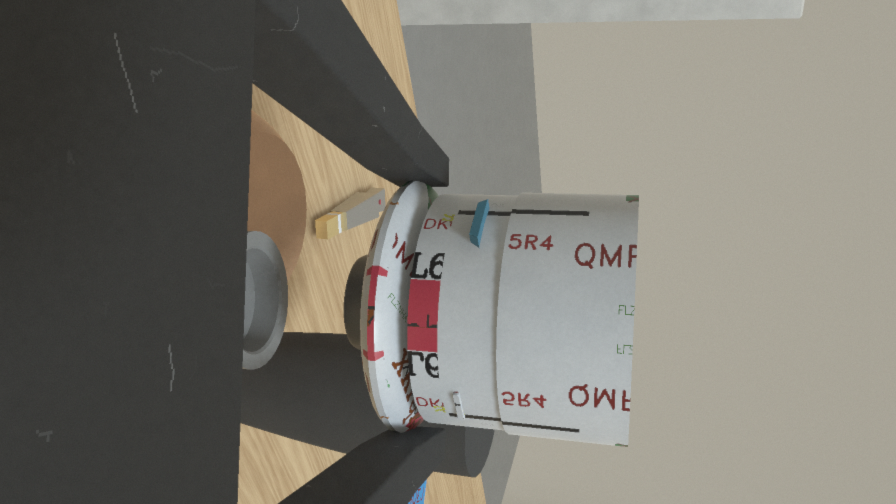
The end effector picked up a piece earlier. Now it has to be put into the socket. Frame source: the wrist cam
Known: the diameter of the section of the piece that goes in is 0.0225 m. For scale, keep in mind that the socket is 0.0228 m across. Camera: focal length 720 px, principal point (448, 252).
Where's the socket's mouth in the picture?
(257, 299)
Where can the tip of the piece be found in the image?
(361, 301)
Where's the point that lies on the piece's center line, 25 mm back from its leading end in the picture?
(464, 308)
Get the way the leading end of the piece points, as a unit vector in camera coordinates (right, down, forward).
[-0.97, -0.04, 0.25]
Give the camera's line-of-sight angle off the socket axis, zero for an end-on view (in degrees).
61 deg
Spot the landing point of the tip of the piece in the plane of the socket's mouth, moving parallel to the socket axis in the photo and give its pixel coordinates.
(289, 300)
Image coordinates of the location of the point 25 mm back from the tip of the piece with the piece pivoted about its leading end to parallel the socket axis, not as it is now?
(464, 303)
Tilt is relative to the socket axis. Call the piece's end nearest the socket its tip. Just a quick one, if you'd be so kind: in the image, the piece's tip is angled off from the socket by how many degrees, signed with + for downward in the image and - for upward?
-3°
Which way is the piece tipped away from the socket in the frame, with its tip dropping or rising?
rising
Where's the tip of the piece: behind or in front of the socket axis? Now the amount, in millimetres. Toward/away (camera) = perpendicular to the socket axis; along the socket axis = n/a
behind, 15.9 mm
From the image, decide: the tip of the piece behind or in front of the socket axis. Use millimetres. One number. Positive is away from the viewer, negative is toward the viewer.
15.9
